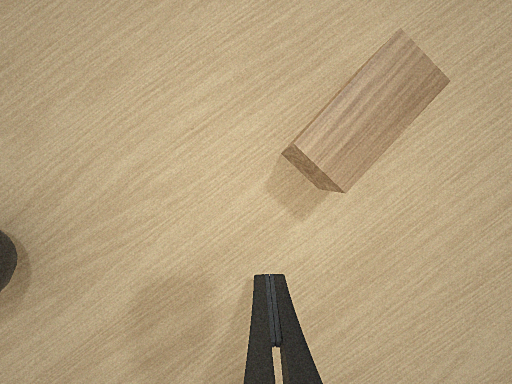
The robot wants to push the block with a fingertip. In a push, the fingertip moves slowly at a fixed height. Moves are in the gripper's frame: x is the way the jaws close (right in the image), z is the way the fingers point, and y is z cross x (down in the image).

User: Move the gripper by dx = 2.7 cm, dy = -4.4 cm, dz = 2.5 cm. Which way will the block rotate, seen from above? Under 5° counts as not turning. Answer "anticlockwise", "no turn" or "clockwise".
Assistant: no turn
